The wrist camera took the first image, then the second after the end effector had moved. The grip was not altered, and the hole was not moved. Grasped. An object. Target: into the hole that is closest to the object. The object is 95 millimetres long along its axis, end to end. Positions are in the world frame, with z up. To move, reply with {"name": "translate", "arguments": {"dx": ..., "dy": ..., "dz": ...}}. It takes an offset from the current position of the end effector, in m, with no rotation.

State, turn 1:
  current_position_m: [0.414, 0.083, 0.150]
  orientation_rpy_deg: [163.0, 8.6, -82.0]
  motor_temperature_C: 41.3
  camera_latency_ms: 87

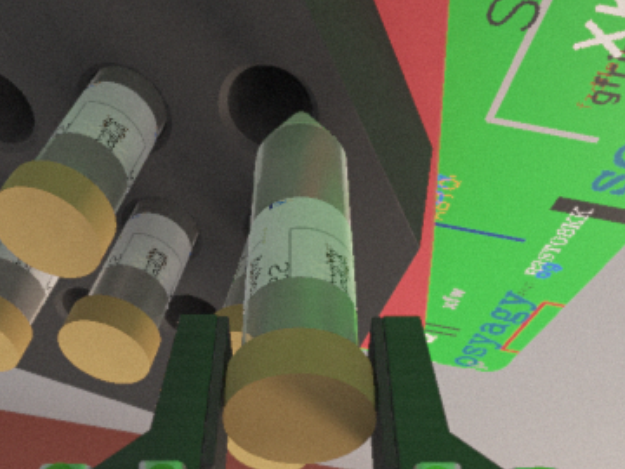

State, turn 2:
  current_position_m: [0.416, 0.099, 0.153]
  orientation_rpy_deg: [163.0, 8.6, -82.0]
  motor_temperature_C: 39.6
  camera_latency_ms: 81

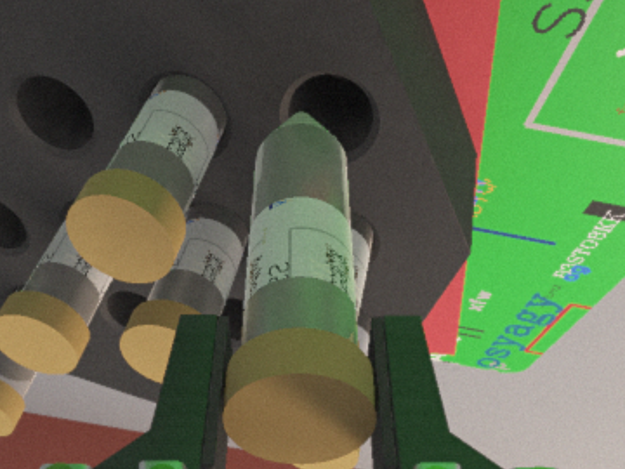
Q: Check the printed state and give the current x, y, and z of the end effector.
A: [0.416, 0.099, 0.153]
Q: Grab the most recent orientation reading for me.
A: [163.0, 8.6, -82.0]
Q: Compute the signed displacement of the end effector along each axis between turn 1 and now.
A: [0.002, 0.016, 0.003]
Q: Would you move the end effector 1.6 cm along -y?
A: {"name": "translate", "arguments": {"dx": 0.000, "dy": -0.016, "dz": 0.000}}
